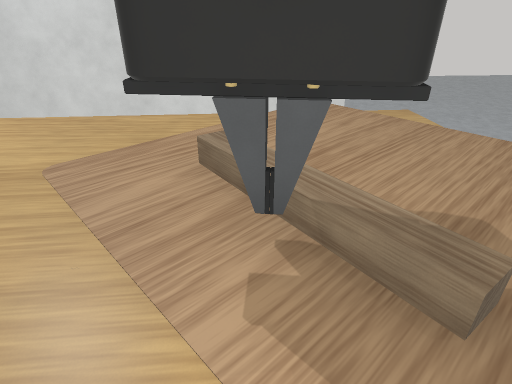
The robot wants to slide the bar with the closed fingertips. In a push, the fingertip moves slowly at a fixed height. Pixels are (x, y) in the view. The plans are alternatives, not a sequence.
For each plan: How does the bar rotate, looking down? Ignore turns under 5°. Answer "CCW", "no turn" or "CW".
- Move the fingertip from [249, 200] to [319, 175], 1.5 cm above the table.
CW
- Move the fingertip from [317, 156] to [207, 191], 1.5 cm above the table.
CCW
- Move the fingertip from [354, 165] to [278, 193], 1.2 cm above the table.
CCW
